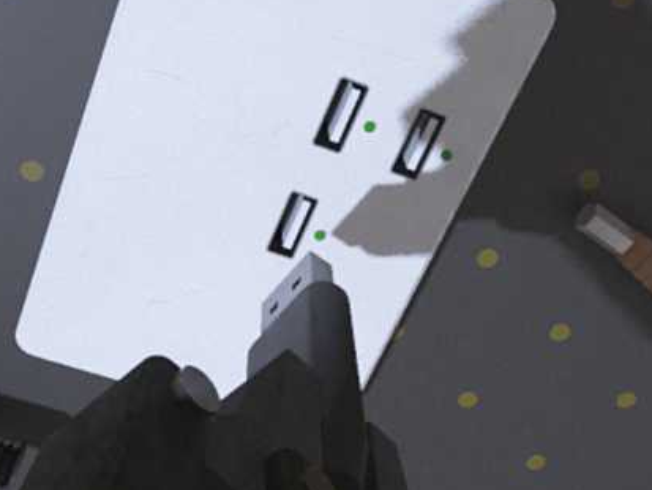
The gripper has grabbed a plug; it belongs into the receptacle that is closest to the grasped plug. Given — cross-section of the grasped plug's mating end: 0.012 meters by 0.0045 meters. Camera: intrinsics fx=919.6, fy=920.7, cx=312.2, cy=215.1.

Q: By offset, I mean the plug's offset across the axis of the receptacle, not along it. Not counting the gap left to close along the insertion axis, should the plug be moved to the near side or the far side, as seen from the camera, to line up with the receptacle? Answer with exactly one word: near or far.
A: far
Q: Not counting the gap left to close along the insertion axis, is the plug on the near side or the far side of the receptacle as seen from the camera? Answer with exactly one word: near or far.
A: near
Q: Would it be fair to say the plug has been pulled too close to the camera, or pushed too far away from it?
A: pulled
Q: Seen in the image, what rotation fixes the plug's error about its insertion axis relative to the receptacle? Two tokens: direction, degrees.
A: anticlockwise 16.8
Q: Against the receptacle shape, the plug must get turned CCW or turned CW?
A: CCW
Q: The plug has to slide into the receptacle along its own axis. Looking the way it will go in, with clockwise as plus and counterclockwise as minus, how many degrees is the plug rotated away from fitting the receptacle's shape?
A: +16.8°
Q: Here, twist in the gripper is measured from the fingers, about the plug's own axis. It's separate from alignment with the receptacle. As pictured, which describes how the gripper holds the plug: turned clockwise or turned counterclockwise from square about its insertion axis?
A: It's held turned counterclockwise from square.
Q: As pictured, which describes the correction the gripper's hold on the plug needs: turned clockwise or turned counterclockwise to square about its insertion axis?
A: It needs to be turned clockwise.
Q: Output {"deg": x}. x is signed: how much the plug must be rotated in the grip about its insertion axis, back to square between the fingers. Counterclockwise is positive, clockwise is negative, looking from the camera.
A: {"deg": -9.2}
